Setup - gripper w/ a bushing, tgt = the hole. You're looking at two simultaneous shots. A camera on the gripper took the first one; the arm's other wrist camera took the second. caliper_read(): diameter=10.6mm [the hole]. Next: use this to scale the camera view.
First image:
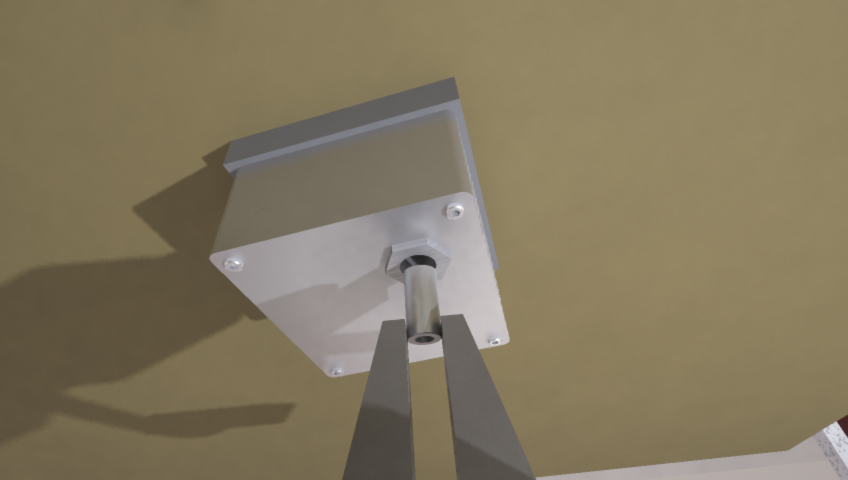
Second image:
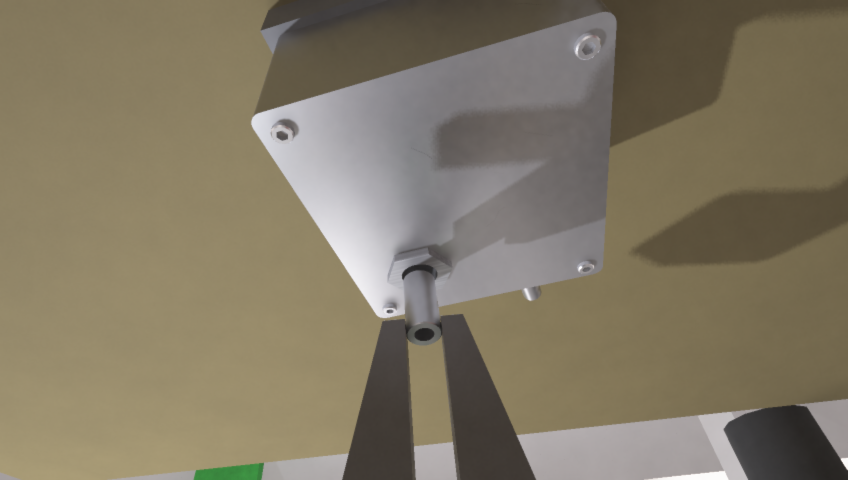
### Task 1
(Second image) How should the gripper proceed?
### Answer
Tilt the bushing's tail end 10 deg further from the camera, pivoting on its tip. Then push it straight in.
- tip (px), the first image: (419,272)
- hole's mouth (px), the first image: (418,266)
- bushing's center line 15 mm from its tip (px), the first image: (423,322)
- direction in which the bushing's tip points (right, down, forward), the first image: [-0.07, -0.85, 0.53]
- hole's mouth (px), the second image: (419,275)
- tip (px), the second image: (418,282)
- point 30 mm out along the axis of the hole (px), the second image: (427,370)
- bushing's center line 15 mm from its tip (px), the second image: (422,321)
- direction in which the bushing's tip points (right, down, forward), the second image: [-0.08, -0.61, 0.79]
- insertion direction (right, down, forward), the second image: [-0.07, -0.74, 0.67]
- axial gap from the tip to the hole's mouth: 0.23 cm
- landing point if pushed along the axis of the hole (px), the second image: (418,275)
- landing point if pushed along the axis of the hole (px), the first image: (419,266)

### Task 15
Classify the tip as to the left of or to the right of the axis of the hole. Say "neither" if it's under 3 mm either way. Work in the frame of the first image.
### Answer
neither
